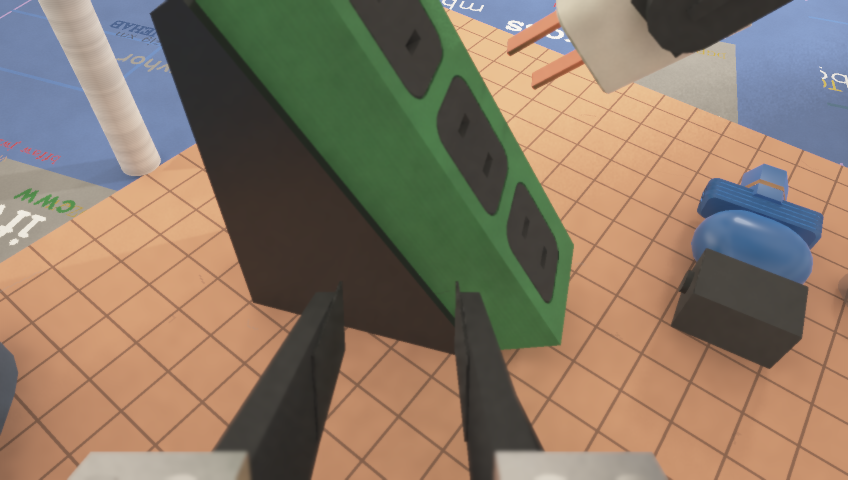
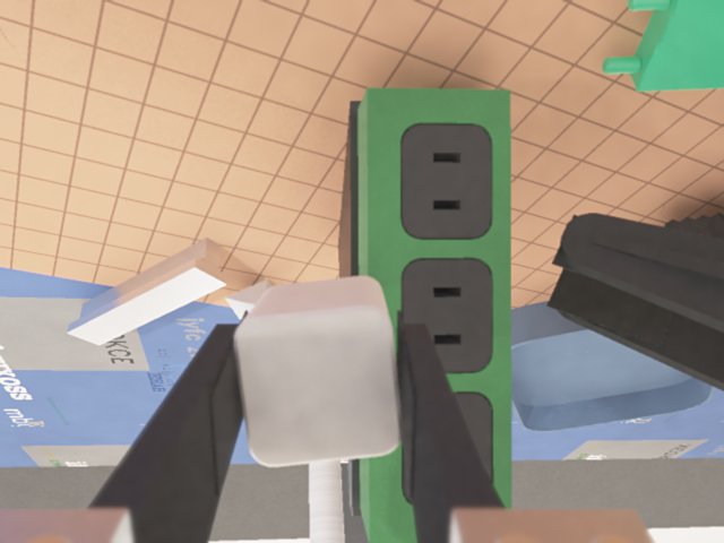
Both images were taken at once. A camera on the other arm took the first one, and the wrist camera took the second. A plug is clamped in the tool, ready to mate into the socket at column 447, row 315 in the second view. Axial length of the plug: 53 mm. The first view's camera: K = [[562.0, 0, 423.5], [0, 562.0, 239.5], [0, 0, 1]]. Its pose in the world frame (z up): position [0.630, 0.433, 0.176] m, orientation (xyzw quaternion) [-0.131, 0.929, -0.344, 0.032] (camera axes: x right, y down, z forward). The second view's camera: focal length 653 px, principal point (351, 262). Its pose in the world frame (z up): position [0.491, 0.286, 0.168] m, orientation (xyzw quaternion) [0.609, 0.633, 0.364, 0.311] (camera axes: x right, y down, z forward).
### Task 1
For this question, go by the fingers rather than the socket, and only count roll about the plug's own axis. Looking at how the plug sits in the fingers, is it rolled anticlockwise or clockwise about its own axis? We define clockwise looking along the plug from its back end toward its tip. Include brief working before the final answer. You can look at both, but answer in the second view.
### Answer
Across its tip, its midline runs from (316, 323) to (341, 320)
Square in the fingers, that would run from (316, 321) to (341, 321)
So it's rolled about 6° anticlockwise
Final answer: anticlockwise
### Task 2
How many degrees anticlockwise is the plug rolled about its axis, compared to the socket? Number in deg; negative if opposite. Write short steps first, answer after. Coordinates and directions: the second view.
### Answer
Across its tip, its midline runs from (316, 323) to (341, 320)
Matched to the socket, that would run from (316, 321) to (341, 321)
So it's rolled about 6° anticlockwise
Final answer: 6
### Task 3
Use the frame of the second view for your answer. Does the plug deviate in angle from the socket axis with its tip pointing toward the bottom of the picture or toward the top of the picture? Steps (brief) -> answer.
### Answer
Tip at (328, 321)
50 mm back along its center line: (319, 383)
If it were straight, that would be at (342, 350)
The difference has a component of 33.9 px toward the bottom of the picture
At about 5.59 px/mm, that's 33.9 / 5.59 = 6.1 mm
Its back end leans asin(6.1 / 50) = 7° that way, so its tip points toward the top of the picture
Final answer: up
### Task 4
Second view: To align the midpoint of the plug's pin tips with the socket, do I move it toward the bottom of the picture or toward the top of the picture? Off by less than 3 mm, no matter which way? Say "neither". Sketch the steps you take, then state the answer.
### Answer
Tip at (328, 321), socket at (447, 315)
Gap along the axis ≈ 6.6 mm
Pushed straight in, it lands at (327, 319)
Its miss has a component of 2.4 px toward the bottom of the picture
Scale that way ≈ 3.74 px/mm
Offset = 2.4 / 3.74 = 0.6 mm
Final answer: neither
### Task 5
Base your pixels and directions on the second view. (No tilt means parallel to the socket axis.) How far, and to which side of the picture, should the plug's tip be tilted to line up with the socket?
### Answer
5° to the left
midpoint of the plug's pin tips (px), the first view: (520, 65)
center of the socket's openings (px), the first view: (476, 146)
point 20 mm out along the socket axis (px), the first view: (553, 122)
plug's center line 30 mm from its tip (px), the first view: (626, 6)
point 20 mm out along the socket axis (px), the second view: (466, 323)
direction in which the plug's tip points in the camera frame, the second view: [0.00, -0.13, 0.99]
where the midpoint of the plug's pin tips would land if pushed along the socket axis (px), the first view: (499, 73)
